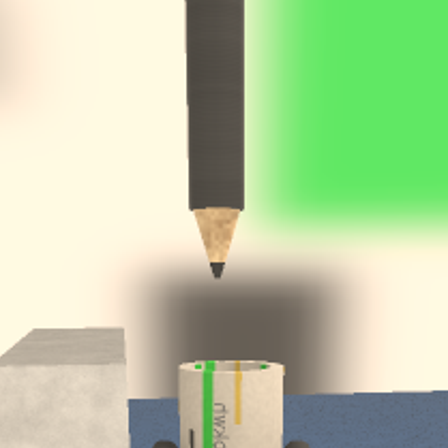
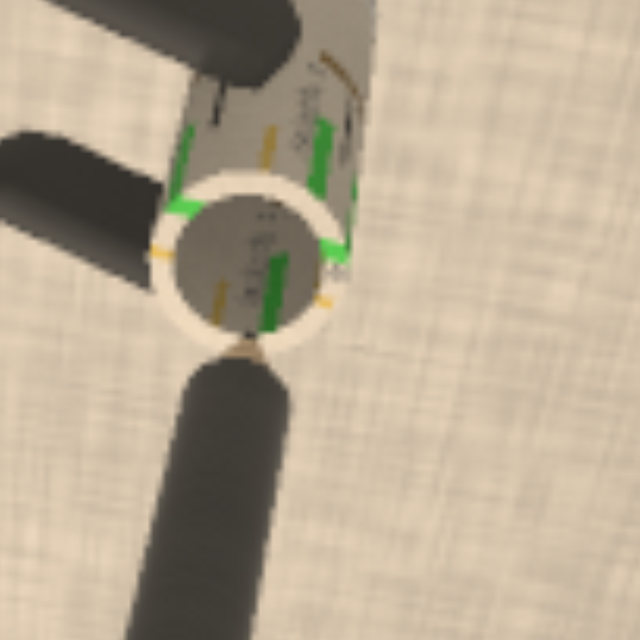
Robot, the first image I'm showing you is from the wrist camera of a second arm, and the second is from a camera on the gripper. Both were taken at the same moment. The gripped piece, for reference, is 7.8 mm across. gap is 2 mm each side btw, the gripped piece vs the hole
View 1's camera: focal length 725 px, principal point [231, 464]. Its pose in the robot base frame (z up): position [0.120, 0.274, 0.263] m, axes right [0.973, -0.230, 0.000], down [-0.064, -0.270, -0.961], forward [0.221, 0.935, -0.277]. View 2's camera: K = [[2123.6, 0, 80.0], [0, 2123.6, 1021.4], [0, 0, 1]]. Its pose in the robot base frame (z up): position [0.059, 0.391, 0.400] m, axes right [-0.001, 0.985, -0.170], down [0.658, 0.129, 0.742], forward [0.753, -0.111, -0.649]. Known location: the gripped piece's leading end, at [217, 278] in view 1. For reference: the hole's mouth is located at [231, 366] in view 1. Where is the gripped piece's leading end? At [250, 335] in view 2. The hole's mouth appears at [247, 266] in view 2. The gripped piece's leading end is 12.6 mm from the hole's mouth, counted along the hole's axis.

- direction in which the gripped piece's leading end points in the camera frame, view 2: [0.16, -0.74, 0.65]
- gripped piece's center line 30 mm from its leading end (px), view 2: [199, 582]
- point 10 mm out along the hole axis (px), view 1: [231, 297]

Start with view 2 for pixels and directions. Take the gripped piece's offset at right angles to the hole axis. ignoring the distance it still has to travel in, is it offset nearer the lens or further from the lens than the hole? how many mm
nearer the lens, 2 mm
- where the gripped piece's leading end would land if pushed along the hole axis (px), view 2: [265, 247]
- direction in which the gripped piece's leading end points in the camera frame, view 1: [0.01, 0.96, 0.27]
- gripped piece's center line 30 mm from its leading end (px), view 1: [215, 48]
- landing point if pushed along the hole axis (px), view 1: [217, 365]
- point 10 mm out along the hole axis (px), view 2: [235, 335]
